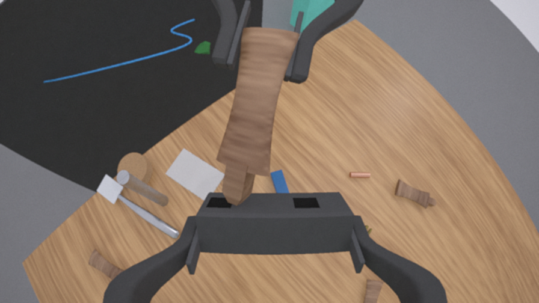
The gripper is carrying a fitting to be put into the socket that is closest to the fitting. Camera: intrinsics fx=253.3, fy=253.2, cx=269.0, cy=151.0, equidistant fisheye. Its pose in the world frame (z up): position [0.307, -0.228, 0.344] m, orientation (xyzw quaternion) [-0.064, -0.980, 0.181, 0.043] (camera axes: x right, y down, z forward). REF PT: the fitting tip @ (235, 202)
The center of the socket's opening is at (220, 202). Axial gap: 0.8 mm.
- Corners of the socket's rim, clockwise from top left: (211, 197), (234, 197), (230, 208), (205, 207)
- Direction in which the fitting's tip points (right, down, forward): [-0.20, 0.96, 0.19]
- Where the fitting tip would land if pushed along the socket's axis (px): (235, 204)
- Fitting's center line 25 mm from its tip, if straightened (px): (232, 152)

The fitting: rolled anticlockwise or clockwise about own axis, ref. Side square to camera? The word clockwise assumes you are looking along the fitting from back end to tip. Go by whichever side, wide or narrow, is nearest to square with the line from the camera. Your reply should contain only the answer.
Clockwise

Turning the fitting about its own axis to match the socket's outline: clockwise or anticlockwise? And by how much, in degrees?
23° anticlockwise

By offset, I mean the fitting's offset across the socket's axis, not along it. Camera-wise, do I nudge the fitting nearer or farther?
farther

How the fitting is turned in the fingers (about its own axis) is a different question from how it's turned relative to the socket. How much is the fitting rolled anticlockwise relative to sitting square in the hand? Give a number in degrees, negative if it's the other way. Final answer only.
-23

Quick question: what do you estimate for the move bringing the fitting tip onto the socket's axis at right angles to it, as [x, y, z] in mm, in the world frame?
[7.3, -1.9, -1.7]

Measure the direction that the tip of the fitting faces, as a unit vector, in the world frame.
[0.29, 0.80, -0.53]

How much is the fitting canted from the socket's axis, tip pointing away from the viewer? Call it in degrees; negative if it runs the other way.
-1

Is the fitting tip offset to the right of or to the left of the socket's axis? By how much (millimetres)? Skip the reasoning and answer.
7.2 mm right

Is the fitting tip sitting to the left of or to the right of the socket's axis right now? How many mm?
7.2 mm right

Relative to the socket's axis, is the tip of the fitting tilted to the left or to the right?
Left

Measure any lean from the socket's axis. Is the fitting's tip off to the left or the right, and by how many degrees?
The left, 12°
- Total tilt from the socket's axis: 12°
